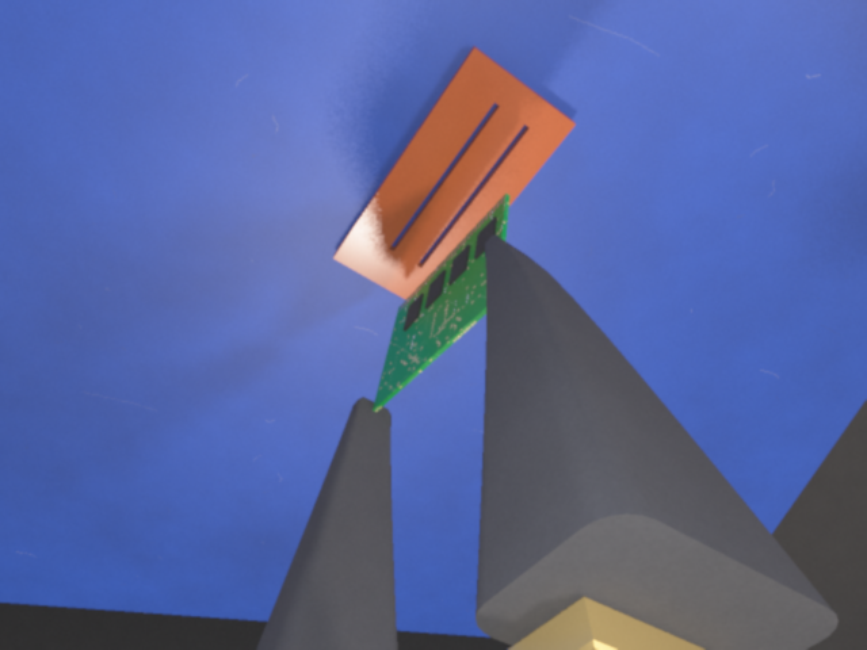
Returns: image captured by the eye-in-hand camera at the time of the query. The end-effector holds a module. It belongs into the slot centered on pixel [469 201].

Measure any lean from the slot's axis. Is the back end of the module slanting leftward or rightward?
It slants leftward.
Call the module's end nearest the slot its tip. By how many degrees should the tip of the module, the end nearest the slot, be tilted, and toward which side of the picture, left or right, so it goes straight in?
8.9° to the left
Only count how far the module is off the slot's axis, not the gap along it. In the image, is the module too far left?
Yes
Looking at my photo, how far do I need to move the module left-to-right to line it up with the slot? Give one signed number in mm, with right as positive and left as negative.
+9.0 mm
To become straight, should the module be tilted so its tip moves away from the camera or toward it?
It should be tilted so its tip moves away from the camera.
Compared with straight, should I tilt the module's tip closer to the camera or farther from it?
Farther from the camera.
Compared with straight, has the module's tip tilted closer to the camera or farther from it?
Closer to the camera.
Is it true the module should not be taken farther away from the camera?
Yes
